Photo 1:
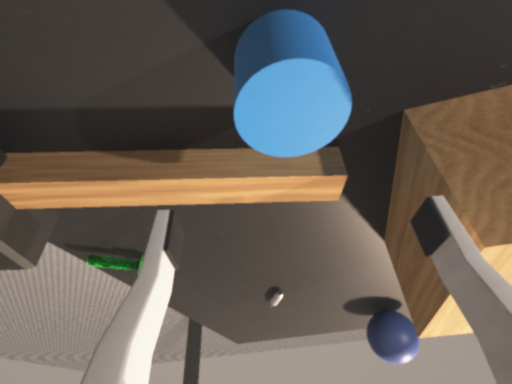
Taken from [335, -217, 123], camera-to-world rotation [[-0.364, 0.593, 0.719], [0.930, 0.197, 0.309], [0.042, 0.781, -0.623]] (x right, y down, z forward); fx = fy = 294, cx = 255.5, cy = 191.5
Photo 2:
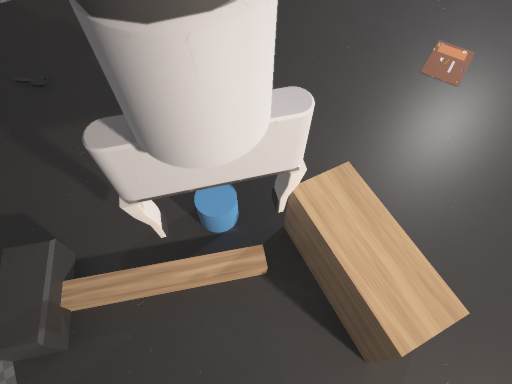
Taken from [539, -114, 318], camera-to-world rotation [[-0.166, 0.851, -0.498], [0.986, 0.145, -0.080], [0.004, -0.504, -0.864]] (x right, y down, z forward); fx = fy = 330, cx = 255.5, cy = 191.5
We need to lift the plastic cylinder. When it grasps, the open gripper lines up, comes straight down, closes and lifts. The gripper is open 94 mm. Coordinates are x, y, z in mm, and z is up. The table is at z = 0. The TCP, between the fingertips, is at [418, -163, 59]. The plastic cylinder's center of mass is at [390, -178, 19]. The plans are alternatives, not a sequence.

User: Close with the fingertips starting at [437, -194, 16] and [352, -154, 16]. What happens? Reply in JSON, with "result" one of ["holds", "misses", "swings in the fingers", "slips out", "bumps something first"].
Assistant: {"result": "holds"}

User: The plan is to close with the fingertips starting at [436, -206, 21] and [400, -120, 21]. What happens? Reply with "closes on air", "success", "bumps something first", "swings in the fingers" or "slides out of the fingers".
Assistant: bumps something first

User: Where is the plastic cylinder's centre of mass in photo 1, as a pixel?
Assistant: [286, 86]
